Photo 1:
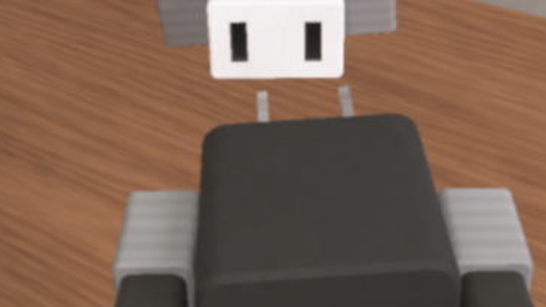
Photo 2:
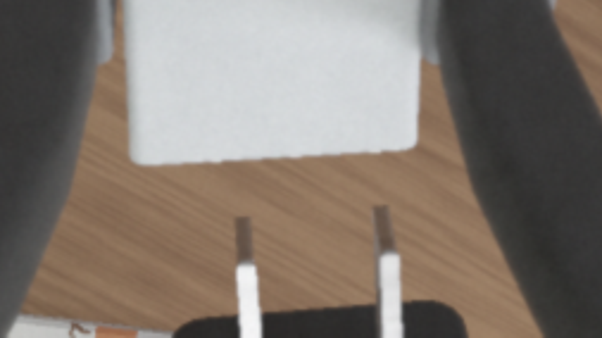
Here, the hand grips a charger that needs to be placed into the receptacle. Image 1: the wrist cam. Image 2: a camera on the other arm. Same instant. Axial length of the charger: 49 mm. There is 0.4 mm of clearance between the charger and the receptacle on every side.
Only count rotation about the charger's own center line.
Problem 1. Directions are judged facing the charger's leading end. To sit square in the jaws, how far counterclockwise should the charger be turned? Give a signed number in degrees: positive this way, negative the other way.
1.9
